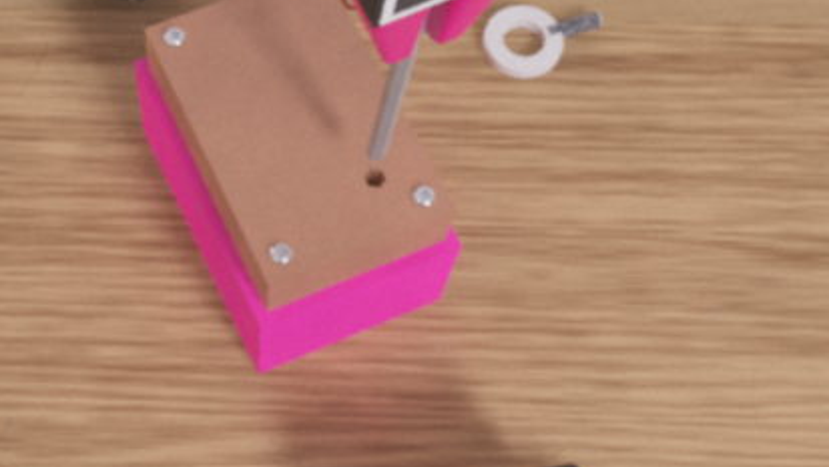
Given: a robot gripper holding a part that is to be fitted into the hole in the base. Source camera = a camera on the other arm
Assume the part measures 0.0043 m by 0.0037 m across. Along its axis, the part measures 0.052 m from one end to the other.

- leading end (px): (375, 153)
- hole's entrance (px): (374, 178)
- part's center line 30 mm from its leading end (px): (399, 70)
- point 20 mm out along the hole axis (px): (385, 129)
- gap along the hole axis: 11 mm
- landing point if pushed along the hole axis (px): (370, 178)
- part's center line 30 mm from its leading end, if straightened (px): (393, 70)

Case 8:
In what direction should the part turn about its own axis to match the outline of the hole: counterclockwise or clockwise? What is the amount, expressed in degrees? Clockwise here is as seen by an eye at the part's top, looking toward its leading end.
Hard to tell from this view: probably between 10° clockwise and 18° counterclockwise. A closer look or another angle would help.

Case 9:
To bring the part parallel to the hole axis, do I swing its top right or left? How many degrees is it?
left, 2°

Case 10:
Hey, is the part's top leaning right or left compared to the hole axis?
right
